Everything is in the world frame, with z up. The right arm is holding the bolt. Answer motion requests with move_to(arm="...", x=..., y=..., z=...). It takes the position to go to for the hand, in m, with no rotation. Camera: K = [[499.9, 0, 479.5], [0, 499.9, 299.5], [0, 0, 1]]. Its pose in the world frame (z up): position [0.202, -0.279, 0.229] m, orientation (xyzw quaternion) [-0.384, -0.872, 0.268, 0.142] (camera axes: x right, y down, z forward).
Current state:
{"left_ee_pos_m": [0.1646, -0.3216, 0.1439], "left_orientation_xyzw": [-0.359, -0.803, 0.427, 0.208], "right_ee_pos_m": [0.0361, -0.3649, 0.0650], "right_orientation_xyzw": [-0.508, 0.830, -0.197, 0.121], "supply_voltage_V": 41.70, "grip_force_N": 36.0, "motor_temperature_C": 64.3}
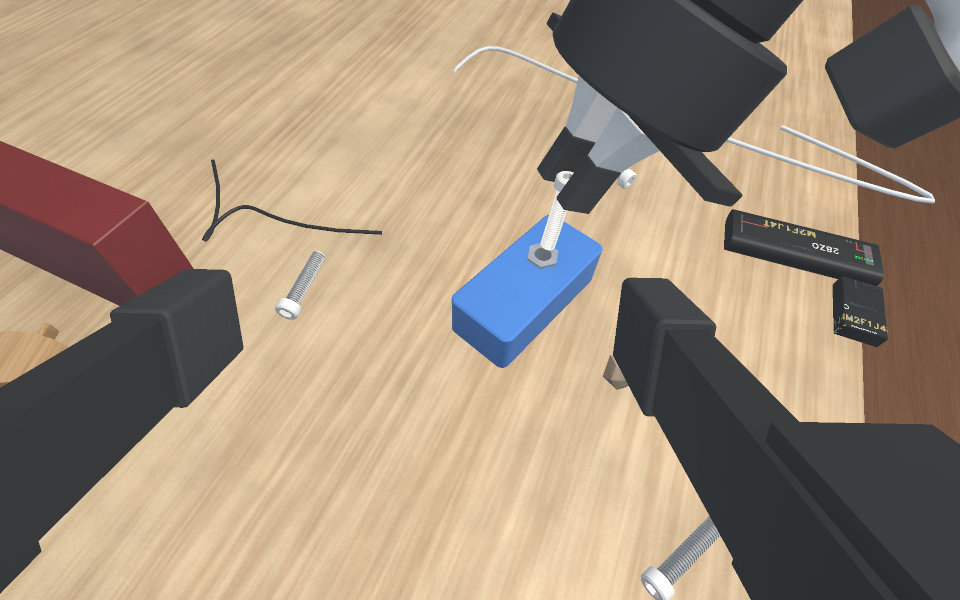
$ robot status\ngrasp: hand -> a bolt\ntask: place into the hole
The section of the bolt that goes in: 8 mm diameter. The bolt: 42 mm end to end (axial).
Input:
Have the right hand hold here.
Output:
move_to(arm="right", x=0.0361, y=-0.3649, z=0.0650)
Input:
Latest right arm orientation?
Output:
[-0.508, 0.830, -0.197, 0.121]
